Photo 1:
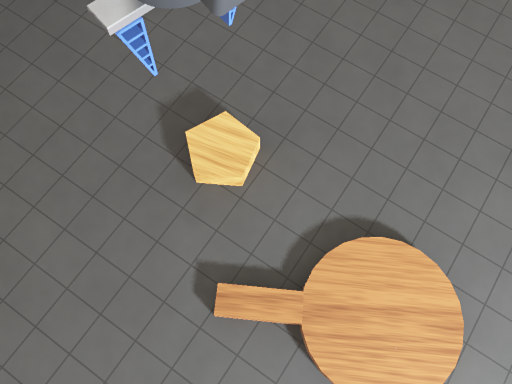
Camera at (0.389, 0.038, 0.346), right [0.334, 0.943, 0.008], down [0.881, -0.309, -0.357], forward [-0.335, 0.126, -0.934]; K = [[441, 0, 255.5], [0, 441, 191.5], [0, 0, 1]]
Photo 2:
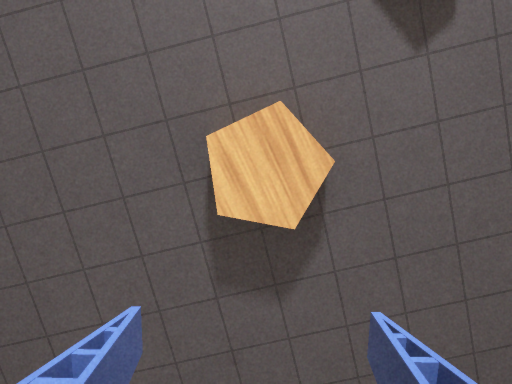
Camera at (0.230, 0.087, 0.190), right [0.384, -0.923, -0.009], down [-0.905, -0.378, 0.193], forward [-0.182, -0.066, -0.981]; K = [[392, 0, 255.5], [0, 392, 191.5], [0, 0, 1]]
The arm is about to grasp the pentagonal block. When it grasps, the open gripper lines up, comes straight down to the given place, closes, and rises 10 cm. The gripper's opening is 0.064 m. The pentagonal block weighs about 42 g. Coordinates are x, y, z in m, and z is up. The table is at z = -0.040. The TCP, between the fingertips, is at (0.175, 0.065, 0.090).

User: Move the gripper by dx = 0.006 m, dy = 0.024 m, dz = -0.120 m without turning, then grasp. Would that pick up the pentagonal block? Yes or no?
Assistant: No

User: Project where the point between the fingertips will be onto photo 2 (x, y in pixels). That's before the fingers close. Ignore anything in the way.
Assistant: (222, 195)

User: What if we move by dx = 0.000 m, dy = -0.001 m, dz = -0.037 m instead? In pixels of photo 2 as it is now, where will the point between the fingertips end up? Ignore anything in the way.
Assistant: (259, 279)

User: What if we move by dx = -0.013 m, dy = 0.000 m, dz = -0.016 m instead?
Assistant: (240, 339)
